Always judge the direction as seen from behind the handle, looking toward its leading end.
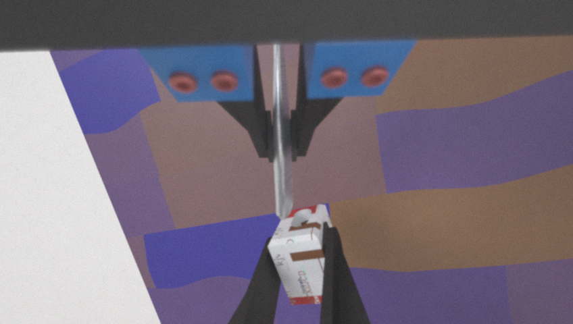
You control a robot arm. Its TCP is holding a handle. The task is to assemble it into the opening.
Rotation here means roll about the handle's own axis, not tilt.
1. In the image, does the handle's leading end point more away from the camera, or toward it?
away
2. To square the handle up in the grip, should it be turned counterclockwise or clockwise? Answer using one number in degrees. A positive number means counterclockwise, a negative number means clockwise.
24
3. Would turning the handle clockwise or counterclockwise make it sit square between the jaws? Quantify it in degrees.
counterclockwise, 24 degrees
